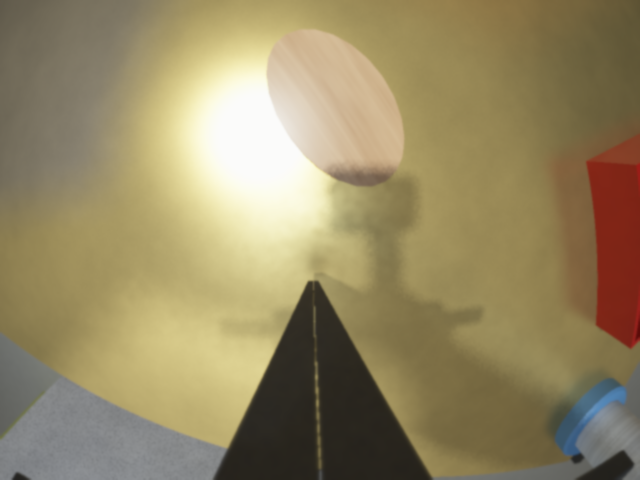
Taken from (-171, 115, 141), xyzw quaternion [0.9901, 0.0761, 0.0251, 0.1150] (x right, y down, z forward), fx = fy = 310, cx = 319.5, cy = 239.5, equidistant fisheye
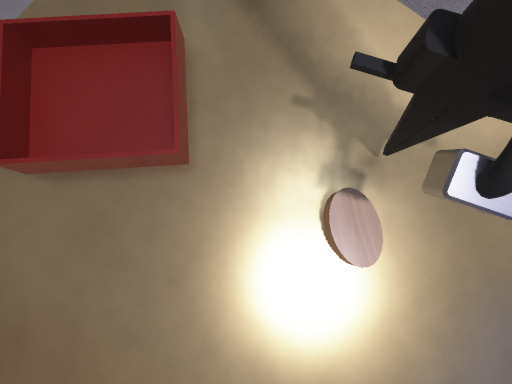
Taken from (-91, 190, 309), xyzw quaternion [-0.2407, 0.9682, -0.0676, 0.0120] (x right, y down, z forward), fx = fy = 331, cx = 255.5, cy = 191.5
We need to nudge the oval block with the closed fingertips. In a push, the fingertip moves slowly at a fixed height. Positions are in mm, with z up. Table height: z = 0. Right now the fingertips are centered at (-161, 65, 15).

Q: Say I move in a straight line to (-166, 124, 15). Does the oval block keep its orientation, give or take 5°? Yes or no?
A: Yes

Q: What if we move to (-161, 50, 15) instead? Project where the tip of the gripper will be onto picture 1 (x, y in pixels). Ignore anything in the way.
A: (308, 318)

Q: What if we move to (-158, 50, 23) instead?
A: (314, 327)
